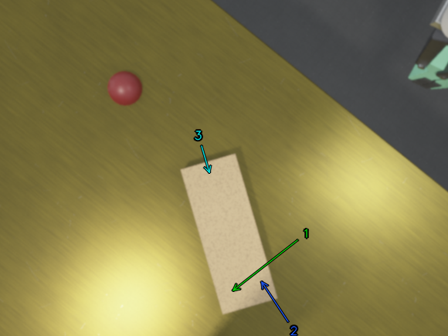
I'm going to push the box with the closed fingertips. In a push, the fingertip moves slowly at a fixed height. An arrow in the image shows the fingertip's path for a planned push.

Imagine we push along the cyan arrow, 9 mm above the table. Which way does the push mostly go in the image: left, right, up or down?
down

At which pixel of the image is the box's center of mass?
(228, 232)

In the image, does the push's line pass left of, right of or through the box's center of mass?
Through it

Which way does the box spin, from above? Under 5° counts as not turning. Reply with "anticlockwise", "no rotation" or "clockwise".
no rotation
